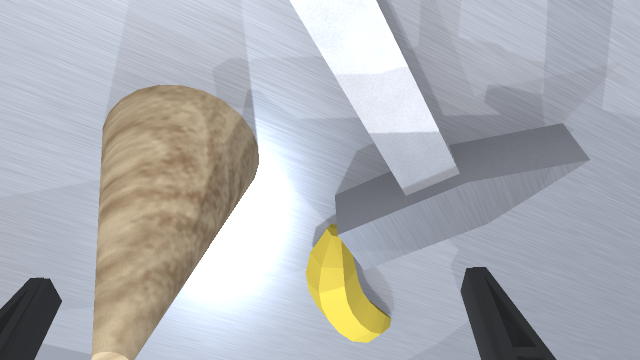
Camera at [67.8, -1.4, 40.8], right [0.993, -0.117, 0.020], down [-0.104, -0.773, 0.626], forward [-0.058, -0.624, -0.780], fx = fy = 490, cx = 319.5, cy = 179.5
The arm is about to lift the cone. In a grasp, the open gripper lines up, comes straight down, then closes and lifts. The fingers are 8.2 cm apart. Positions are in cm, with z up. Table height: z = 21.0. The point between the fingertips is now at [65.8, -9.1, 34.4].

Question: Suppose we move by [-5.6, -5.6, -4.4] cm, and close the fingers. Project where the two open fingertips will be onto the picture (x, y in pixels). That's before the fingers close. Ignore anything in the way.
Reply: [25, 304] and [260, 298]

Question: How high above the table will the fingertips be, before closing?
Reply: 9.0 cm

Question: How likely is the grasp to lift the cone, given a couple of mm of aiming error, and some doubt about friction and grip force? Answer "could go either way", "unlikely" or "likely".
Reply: likely

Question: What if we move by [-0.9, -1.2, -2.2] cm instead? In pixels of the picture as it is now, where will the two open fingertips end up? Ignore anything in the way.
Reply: [79, 252] and [403, 245]

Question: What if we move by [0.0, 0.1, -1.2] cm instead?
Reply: [76, 244] and [449, 235]

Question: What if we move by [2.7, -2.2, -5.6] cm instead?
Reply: [242, 182] and [502, 176]

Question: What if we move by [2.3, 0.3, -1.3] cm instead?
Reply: [176, 223] and [555, 214]

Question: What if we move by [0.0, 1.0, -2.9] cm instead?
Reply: [86, 161] and [434, 154]

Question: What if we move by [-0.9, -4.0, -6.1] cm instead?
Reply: [153, 225] and [388, 219]
